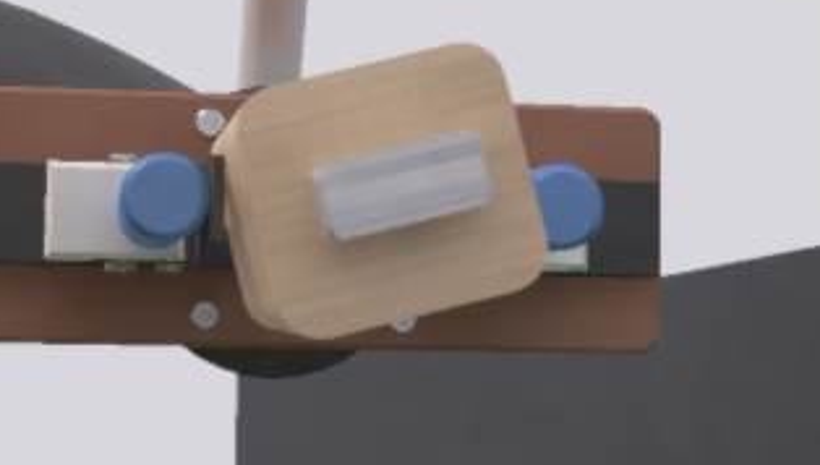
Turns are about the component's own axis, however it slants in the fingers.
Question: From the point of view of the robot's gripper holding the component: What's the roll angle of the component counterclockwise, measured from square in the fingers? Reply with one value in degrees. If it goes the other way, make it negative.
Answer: -15.2
